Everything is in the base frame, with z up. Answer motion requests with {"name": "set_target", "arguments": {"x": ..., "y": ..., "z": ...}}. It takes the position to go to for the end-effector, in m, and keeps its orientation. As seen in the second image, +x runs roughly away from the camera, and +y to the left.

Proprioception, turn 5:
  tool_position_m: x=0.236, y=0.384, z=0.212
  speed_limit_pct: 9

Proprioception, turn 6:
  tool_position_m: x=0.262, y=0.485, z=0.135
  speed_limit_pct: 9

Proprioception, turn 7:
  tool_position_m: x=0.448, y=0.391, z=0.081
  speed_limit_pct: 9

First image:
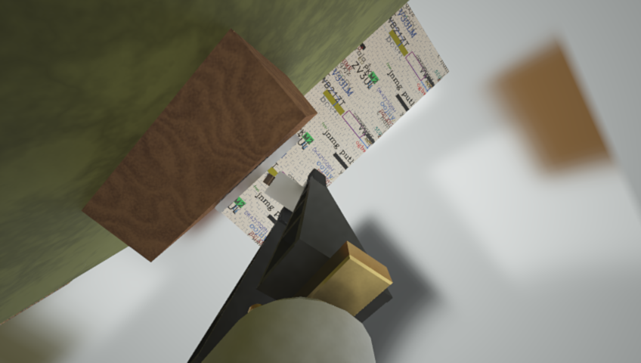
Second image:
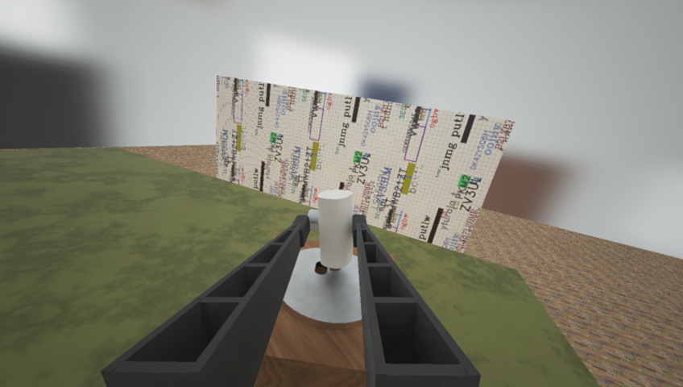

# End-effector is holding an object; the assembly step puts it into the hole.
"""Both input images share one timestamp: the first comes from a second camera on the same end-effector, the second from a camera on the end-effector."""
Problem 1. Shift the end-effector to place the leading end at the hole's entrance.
{"name": "set_target", "arguments": {"x": 0.448, "y": 0.402, "z": 0.077}}
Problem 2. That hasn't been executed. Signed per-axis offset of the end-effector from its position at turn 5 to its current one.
x=0.212, y=0.007, z=-0.131
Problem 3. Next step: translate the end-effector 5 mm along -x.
{"name": "set_target", "arguments": {"x": 0.443, "y": 0.391, "z": 0.081}}
